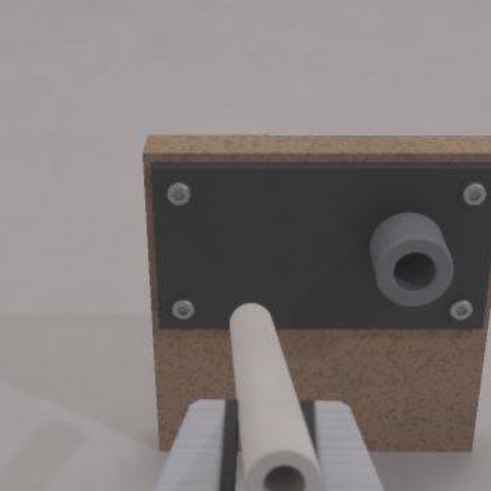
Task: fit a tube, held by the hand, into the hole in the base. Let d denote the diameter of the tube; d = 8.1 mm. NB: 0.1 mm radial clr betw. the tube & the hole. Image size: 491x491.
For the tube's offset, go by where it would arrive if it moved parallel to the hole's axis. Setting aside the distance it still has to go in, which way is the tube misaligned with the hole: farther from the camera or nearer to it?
Farther

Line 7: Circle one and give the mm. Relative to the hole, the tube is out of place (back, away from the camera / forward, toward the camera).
Back, away from the camera, 1.4 mm

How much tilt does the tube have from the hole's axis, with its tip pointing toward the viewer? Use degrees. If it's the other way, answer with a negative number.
-17

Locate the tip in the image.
(251, 324)

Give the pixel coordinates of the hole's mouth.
(414, 273)

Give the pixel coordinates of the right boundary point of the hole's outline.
(436, 270)

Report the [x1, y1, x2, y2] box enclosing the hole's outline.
[393, 254, 436, 292]

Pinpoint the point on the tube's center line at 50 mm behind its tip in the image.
(265, 394)

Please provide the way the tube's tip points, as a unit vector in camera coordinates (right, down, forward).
[-0.04, -0.18, 0.98]

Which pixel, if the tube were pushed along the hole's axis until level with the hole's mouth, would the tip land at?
(251, 303)

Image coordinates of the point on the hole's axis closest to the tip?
(421, 293)
